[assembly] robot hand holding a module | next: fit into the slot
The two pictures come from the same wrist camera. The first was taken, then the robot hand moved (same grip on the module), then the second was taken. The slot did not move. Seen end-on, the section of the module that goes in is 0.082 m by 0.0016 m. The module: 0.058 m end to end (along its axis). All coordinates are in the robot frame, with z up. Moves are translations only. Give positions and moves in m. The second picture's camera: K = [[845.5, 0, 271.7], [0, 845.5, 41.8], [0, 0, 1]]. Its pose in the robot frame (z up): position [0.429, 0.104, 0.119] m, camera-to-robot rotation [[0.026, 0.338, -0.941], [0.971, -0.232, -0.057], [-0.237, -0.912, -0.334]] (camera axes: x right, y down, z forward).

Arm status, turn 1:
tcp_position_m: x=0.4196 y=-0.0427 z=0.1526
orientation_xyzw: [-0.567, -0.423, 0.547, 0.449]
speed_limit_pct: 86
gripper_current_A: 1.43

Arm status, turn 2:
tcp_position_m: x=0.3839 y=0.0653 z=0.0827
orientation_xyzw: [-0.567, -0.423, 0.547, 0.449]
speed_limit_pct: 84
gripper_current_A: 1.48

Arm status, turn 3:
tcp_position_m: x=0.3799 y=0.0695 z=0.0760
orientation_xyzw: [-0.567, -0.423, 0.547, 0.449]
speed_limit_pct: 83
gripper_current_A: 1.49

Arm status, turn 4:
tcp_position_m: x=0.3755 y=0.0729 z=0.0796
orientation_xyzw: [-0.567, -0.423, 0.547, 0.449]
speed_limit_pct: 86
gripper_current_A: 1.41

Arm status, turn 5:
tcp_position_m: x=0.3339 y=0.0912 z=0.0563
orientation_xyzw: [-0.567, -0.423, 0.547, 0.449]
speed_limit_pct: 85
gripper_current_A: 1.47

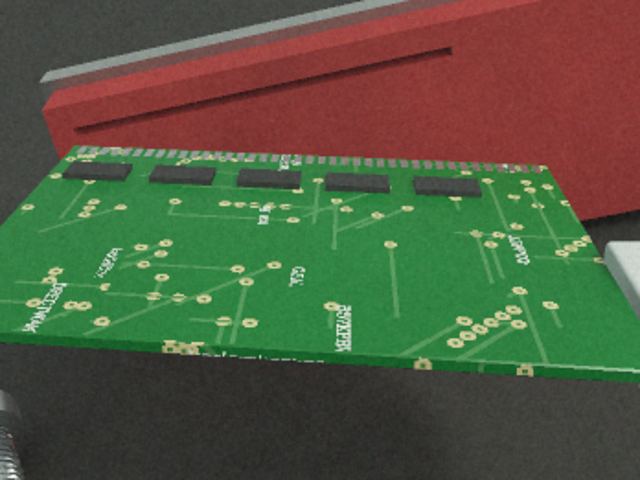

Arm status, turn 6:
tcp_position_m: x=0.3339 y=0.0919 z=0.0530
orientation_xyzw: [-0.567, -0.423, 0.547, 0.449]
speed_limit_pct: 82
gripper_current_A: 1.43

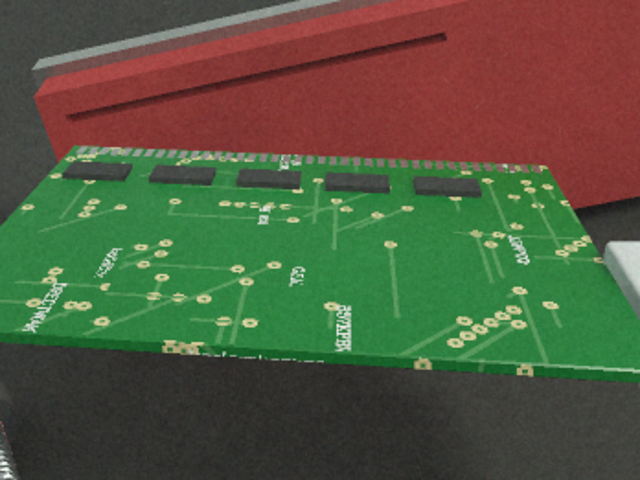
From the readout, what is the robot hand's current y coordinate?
0.0919
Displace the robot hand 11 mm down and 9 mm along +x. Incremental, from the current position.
x=0.0090 y=0.0000 z=-0.0110
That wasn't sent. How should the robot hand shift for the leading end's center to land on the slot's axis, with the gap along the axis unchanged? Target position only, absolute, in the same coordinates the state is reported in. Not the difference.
x=0.3334 y=0.0821 z=0.0567
